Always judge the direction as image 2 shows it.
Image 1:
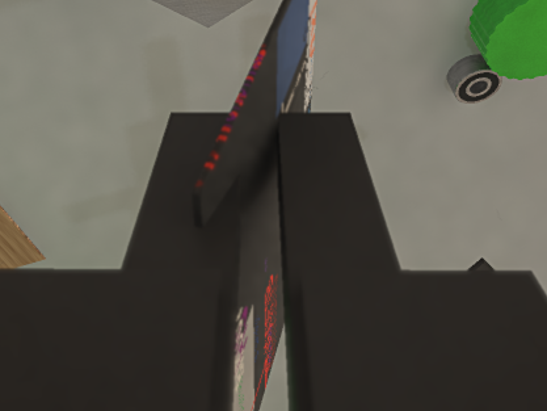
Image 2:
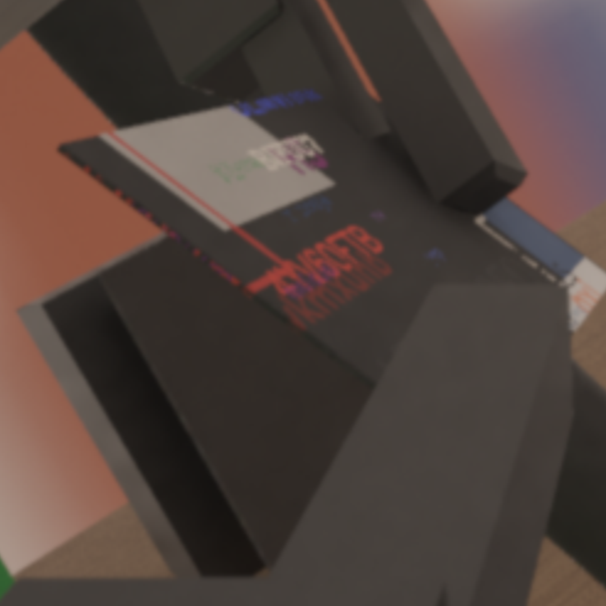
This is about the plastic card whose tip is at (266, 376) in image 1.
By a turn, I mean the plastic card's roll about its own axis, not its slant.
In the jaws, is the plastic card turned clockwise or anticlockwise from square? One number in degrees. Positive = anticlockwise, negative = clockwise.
17
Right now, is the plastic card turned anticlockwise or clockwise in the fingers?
anticlockwise
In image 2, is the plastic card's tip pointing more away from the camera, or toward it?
toward
